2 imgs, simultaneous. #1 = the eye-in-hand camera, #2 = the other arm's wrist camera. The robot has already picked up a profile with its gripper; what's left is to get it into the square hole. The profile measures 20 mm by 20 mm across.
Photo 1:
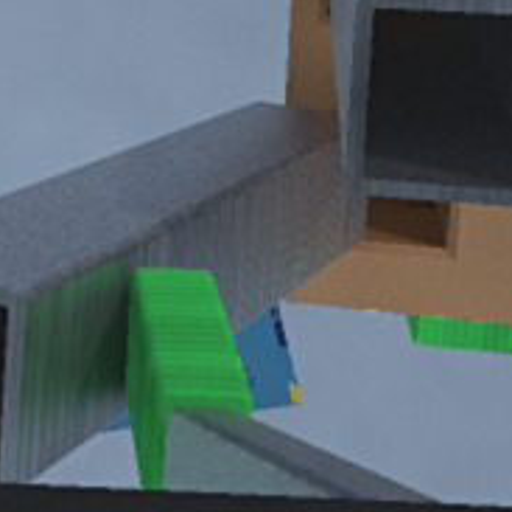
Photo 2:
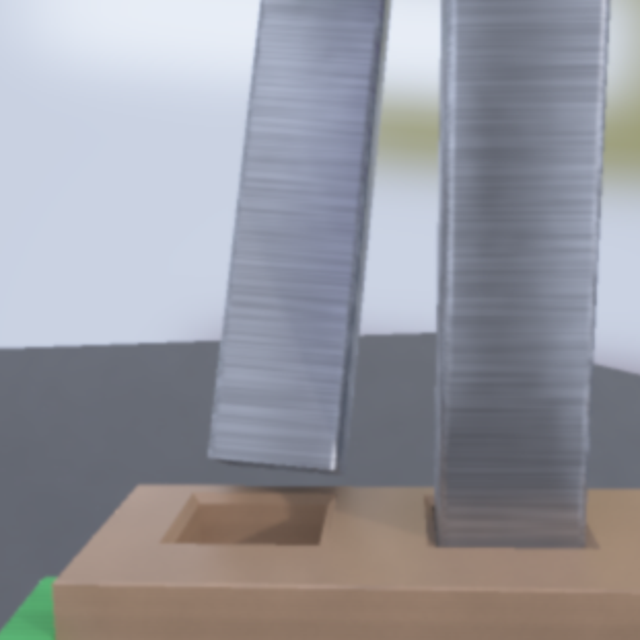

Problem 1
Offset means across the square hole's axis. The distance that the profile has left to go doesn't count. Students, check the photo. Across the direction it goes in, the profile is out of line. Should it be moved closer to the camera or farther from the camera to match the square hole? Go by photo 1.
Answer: Farther

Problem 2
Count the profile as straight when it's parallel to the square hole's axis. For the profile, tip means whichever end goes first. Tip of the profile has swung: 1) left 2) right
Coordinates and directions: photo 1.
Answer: 2

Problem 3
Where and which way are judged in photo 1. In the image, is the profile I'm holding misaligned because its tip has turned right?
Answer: Yes

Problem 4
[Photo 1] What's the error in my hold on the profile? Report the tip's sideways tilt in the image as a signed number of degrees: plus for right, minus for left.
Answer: 18°

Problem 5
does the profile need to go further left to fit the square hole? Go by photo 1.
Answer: no

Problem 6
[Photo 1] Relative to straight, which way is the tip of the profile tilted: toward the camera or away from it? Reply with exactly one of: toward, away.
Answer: away

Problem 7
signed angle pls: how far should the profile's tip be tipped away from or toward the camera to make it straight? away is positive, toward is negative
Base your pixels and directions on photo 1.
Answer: -8°
